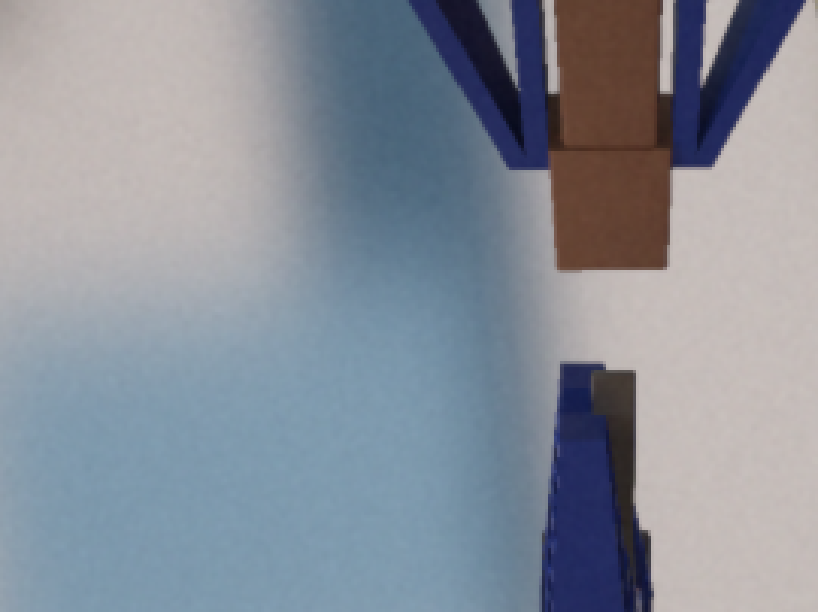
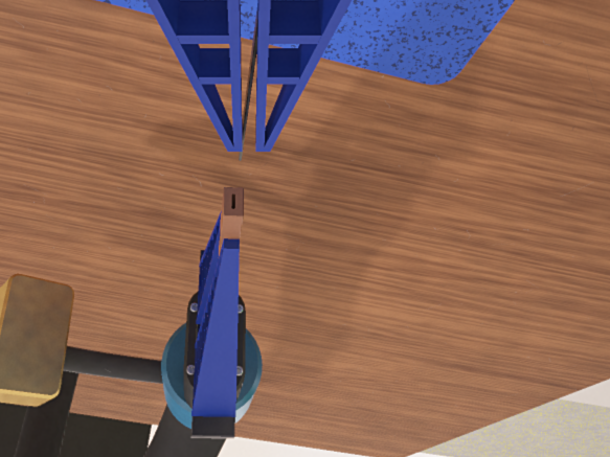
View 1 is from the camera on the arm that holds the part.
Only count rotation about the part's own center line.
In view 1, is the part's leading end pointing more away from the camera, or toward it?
away
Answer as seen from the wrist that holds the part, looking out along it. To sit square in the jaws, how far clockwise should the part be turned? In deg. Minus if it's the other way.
0.0
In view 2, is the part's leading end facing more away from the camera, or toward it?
toward
